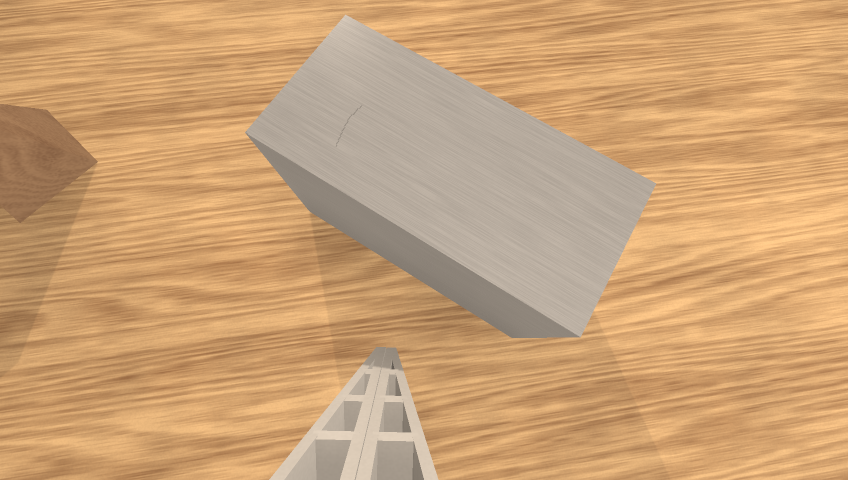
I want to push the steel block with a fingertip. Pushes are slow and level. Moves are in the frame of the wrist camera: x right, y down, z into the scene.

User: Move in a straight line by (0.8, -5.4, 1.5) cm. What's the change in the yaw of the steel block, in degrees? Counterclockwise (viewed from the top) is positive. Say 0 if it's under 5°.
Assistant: -17

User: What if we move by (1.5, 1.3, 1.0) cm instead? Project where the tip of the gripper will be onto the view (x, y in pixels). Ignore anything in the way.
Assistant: (426, 384)

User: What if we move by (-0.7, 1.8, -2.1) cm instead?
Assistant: (355, 436)

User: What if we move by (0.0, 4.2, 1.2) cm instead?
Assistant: (389, 453)

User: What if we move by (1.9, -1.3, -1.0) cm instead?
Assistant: (437, 328)

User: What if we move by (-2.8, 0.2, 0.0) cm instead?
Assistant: (309, 364)

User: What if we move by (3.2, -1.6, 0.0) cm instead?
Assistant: (473, 313)

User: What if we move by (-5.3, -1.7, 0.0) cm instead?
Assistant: (241, 311)
